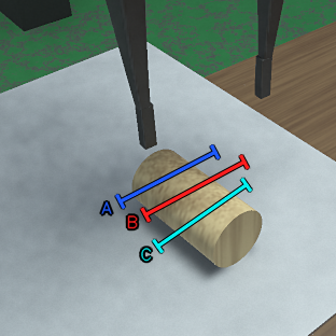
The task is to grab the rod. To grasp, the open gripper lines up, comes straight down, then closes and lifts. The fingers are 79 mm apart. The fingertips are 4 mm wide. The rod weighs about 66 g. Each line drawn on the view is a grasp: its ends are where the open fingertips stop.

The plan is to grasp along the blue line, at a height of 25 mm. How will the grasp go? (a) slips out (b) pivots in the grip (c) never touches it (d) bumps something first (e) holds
e
